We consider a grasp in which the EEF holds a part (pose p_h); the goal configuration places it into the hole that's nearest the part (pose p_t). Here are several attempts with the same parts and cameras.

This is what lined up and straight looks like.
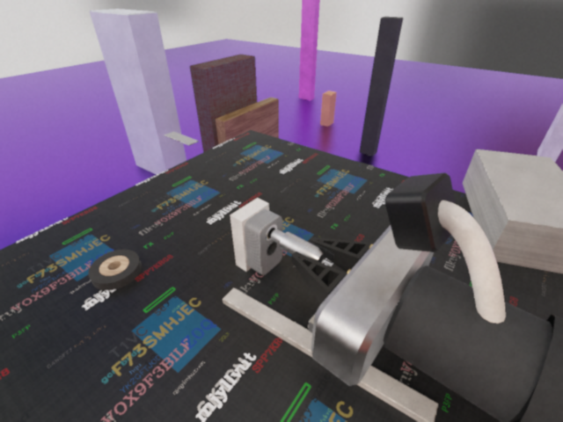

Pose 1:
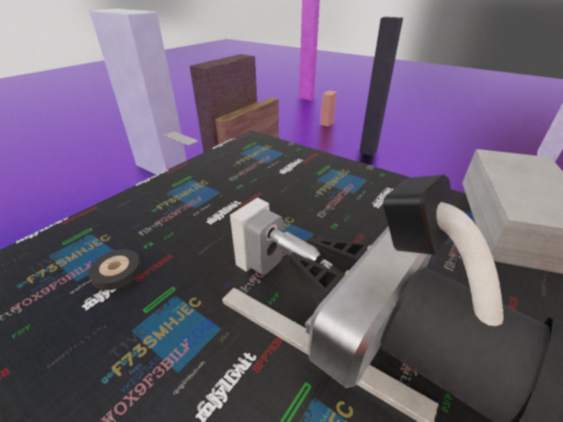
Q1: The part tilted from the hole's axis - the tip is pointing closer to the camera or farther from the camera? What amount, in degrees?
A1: 4 degrees farther
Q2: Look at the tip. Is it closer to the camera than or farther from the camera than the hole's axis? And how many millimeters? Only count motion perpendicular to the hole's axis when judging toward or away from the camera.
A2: 0.2 mm farther

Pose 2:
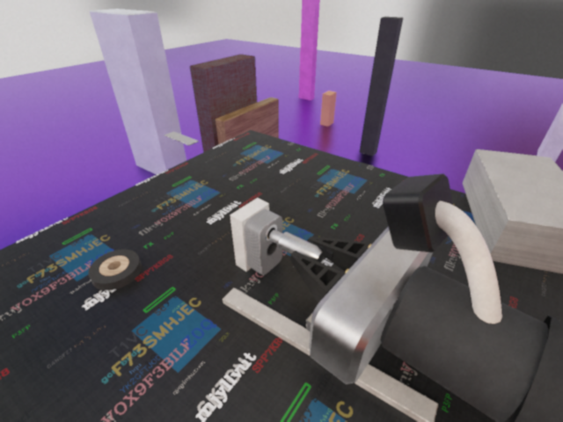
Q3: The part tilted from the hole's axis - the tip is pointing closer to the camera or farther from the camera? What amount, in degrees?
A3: 1 degree closer
